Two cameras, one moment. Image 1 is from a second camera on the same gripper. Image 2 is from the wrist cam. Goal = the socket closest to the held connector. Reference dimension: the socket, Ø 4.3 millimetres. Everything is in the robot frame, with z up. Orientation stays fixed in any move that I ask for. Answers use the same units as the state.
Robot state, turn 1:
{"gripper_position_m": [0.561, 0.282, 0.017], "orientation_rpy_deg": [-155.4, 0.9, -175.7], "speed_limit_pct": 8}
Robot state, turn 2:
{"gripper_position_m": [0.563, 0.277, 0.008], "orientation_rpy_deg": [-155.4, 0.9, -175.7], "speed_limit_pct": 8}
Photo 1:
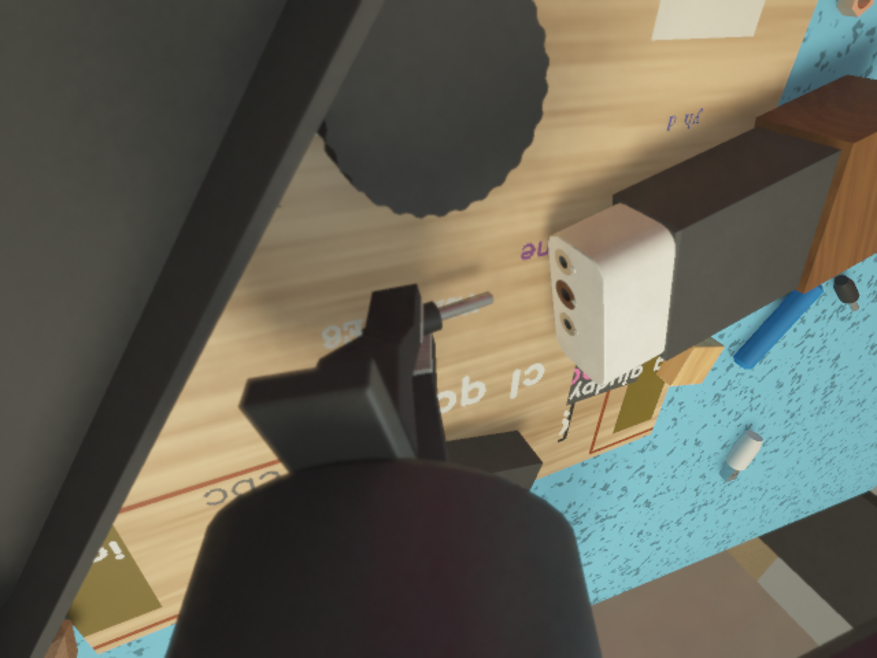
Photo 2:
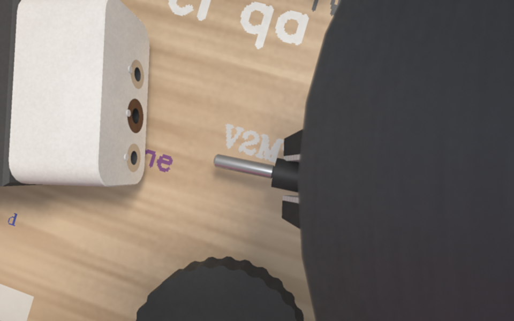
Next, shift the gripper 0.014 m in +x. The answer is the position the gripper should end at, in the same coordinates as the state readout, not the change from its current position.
[0.577, 0.277, 0.008]
